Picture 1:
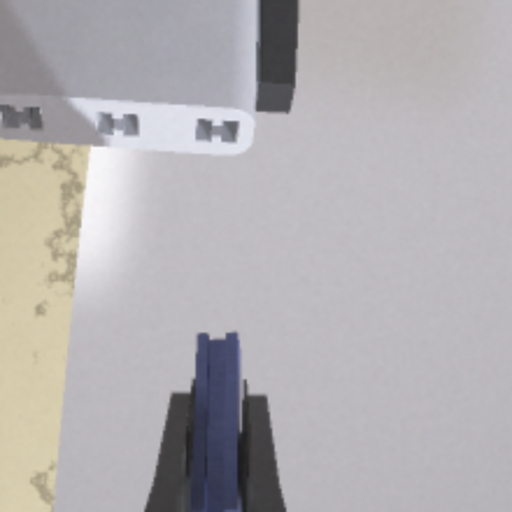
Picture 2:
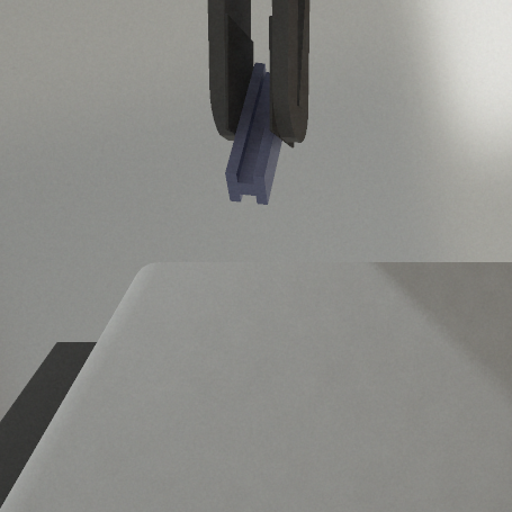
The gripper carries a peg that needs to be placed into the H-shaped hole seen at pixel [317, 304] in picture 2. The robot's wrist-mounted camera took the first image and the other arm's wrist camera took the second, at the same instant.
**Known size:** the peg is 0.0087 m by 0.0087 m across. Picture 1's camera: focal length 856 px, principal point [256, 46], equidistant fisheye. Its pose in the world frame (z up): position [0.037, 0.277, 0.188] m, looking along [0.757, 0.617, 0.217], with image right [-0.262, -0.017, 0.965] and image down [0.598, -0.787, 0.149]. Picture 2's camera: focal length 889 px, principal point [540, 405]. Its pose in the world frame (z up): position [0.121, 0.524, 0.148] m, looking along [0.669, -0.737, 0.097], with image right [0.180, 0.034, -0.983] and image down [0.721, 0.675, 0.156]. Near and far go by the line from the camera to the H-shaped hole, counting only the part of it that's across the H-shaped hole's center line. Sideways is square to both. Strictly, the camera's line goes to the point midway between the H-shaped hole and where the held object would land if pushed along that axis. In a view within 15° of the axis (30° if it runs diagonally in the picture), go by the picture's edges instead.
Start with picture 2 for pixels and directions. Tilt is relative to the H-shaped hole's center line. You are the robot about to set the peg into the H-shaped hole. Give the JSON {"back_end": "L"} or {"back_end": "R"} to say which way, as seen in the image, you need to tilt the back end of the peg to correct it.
{"back_end": "R"}

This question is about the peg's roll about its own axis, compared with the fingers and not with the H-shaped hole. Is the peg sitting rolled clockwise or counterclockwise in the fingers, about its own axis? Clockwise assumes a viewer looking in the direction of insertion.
Counterclockwise

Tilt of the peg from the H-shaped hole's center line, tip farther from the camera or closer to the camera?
Farther

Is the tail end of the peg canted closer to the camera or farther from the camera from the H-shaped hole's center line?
Closer

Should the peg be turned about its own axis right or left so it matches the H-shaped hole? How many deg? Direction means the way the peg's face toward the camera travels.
Left, 9°

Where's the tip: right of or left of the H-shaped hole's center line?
Left

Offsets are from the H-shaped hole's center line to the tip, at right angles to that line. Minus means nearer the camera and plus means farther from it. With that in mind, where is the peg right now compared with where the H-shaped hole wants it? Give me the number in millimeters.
+16.8 mm

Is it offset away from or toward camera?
Away

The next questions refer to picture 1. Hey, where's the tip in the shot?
[219, 343]

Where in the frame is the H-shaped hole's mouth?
[117, 125]

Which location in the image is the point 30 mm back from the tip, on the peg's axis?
[217, 469]

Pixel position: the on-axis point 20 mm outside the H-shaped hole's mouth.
[108, 198]

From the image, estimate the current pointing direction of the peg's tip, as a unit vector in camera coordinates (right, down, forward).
[-0.01, -0.61, 0.79]

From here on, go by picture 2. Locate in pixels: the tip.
[246, 189]

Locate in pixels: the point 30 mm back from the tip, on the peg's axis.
[267, 106]

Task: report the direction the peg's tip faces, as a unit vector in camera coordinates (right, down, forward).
[0.01, 0.83, -0.55]

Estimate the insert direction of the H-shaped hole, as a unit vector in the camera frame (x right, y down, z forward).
[0.00, 0.68, -0.73]

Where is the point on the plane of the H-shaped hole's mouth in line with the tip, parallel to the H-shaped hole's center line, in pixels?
[181, 324]

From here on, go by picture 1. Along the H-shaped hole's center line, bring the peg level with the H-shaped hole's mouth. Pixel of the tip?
[227, 143]
